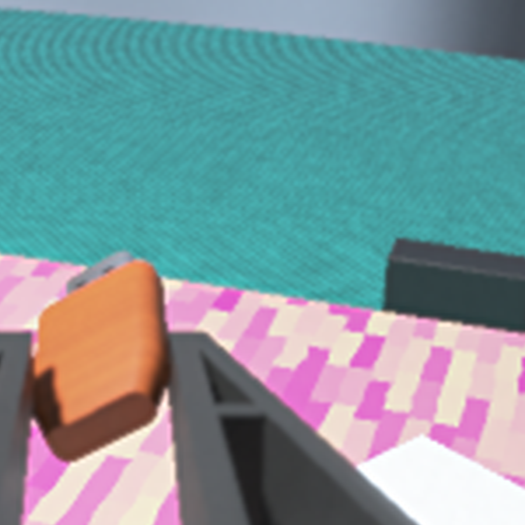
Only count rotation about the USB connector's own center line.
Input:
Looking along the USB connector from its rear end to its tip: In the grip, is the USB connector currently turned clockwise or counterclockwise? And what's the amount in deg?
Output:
31° counterclockwise
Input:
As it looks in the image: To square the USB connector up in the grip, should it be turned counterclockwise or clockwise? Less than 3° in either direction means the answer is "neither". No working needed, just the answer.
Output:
Clockwise
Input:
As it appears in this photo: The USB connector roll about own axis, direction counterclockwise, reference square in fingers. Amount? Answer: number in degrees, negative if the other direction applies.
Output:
+31
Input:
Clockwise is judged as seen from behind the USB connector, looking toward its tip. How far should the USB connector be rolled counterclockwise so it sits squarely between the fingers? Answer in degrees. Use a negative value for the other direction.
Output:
-31
